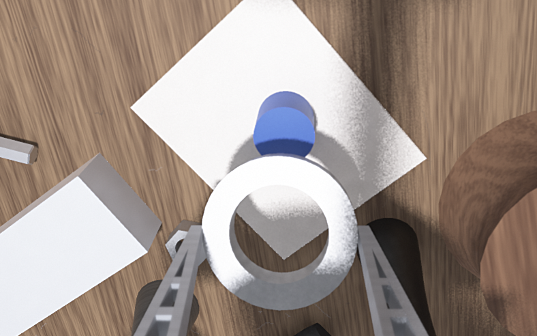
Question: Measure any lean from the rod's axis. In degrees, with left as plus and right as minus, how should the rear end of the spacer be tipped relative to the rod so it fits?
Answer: -3°
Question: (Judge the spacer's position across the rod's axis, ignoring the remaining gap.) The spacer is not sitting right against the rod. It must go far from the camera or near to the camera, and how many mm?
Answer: Near to the camera, by 24.0 mm.
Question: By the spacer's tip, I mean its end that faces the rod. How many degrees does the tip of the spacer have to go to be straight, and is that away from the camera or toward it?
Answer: 17°, toward the camera
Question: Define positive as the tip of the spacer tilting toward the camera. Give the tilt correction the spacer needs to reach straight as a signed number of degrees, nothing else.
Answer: 17
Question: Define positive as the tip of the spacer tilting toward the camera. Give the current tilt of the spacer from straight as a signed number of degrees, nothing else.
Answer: -17
